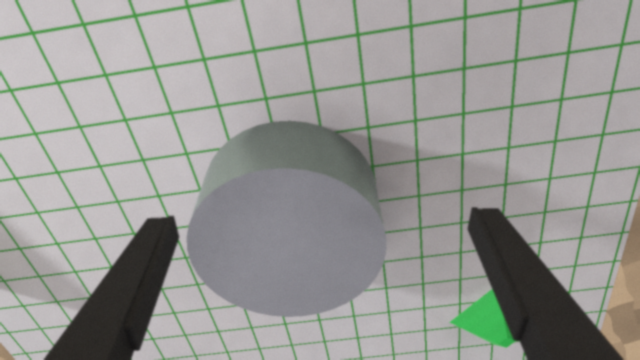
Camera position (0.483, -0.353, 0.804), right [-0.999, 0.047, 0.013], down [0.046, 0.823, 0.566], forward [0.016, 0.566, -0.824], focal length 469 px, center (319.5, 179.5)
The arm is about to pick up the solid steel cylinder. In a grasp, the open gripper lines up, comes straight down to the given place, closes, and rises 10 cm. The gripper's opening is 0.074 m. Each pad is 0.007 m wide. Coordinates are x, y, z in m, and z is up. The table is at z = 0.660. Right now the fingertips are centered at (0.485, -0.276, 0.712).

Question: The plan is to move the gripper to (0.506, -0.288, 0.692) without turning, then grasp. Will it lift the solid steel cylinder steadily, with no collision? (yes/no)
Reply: no
